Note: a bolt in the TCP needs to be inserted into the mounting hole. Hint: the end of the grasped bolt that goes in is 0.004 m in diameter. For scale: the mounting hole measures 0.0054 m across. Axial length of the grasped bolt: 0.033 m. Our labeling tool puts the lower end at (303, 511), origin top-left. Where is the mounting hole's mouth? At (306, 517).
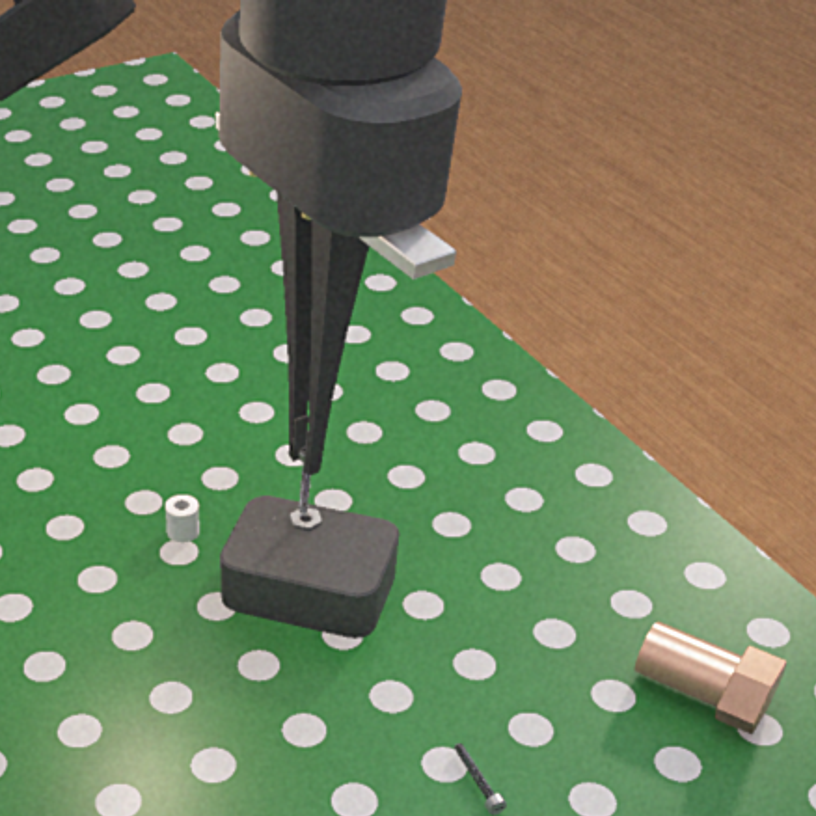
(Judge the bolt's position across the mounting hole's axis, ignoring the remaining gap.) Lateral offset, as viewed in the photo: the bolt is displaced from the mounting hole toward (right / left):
Left
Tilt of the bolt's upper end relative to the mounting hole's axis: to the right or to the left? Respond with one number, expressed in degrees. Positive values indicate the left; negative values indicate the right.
-2
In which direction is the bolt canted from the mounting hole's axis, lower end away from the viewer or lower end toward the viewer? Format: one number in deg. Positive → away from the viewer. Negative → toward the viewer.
1
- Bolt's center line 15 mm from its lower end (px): (305, 484)
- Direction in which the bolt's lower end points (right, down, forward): [-0.02, 0.67, 0.75]
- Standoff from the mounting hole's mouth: 2.8 mm
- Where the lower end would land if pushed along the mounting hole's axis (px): (303, 516)
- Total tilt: 3°
